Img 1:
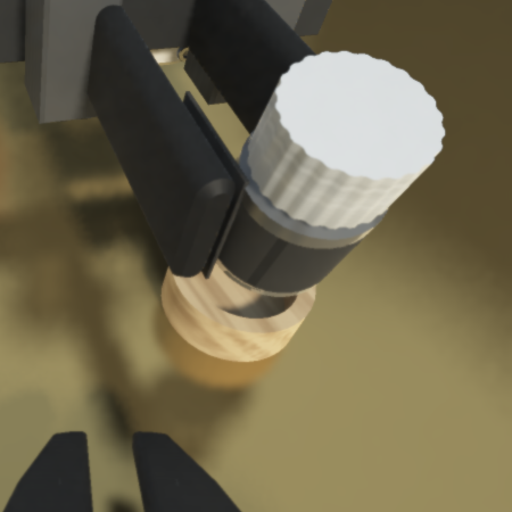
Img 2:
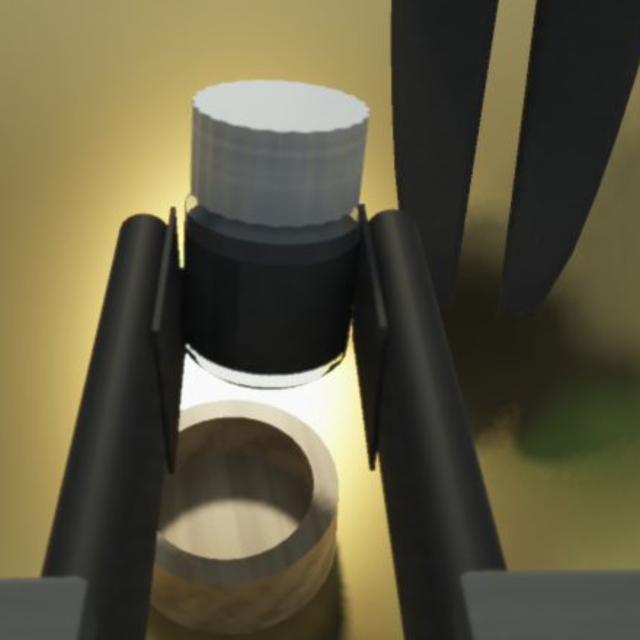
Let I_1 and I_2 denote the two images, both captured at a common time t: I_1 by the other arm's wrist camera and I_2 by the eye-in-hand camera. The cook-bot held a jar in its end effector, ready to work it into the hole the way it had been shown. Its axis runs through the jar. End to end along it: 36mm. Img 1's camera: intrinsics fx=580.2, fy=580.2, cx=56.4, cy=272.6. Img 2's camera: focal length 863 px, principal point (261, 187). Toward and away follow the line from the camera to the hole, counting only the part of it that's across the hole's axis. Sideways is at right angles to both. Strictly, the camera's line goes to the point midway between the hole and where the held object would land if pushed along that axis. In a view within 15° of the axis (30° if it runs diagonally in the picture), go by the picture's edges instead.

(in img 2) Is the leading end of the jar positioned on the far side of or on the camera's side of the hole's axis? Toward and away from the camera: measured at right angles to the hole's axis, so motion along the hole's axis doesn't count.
far side
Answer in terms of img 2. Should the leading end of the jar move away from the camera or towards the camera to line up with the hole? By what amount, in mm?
towards, 7 mm
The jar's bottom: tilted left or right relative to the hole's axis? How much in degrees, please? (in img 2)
left, 5°
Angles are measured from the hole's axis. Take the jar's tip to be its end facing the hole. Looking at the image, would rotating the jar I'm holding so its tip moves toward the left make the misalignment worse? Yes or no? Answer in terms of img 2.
Yes
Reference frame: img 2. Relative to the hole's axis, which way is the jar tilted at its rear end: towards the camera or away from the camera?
away
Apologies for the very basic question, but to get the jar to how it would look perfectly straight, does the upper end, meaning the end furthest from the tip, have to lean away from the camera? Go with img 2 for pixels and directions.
No
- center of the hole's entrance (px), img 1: (242, 272)
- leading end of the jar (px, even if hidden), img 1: (265, 244)
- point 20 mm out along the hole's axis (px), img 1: (273, 210)
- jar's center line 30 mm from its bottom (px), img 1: (337, 142)
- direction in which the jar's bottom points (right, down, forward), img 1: [-0.03, 0.45, 0.89]
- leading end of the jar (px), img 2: (263, 349)
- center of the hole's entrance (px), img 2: (228, 482)
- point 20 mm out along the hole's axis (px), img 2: (223, 385)
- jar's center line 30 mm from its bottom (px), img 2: (277, 151)
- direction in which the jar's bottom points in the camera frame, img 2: [-0.06, 0.93, 0.37]
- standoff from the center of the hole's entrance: 19 mm
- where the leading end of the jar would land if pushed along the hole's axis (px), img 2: (265, 440)
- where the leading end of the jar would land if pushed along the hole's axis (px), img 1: (235, 303)
